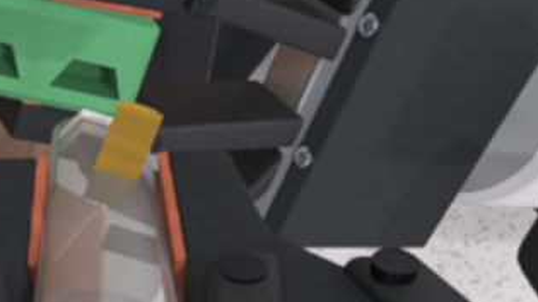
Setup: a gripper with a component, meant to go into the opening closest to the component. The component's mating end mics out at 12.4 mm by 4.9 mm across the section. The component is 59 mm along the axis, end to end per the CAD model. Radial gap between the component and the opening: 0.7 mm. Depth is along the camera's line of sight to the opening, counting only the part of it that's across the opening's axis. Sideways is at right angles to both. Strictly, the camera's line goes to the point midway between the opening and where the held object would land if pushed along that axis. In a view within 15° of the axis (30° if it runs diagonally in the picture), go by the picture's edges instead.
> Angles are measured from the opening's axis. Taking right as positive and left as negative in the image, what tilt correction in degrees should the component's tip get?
-6°
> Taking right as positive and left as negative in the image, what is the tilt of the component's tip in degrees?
6°
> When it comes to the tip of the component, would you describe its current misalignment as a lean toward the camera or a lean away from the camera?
Away
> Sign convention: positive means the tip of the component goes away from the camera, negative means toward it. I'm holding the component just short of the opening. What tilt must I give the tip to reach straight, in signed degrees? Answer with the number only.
-10
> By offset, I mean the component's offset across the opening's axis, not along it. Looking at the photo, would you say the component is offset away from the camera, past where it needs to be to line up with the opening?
No
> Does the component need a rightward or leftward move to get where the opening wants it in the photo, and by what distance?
Rightward, 1.4 mm
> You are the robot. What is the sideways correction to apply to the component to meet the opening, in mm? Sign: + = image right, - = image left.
+1.4 mm
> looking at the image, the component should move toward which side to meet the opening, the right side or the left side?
the right side
